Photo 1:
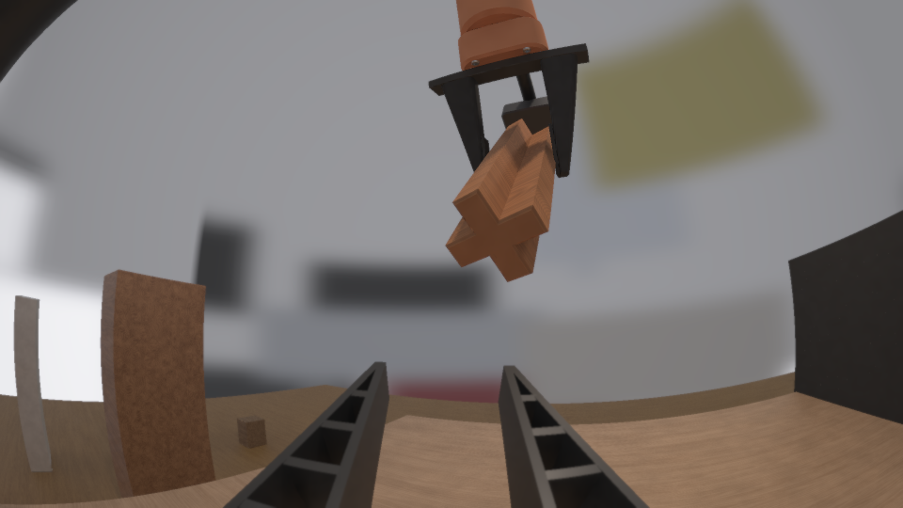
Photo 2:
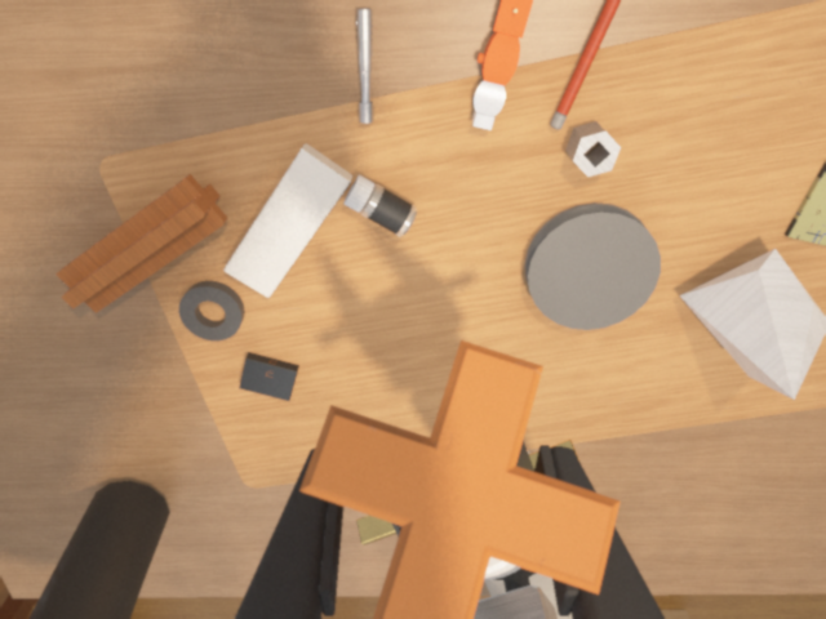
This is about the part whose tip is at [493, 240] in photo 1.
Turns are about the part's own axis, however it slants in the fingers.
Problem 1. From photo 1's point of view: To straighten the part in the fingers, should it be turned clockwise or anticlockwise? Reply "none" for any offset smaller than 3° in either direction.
Clockwise

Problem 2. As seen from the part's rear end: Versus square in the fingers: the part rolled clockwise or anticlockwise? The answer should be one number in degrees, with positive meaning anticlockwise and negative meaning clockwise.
-18

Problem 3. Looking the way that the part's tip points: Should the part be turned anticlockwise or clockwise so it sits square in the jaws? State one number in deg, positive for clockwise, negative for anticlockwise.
-18

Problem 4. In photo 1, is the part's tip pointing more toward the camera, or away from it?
Toward

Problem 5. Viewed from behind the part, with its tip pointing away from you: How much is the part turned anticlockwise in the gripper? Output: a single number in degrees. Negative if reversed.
-18
